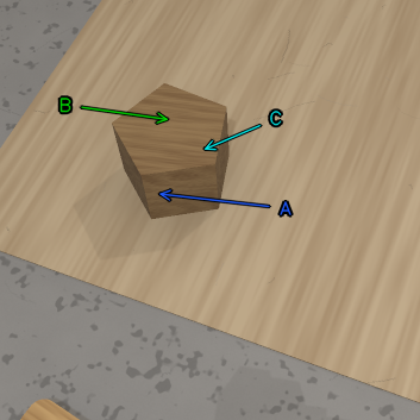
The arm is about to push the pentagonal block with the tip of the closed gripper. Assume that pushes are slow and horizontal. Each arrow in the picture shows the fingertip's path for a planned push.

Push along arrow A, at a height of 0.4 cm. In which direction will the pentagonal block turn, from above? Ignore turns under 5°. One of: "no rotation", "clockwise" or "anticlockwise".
clockwise
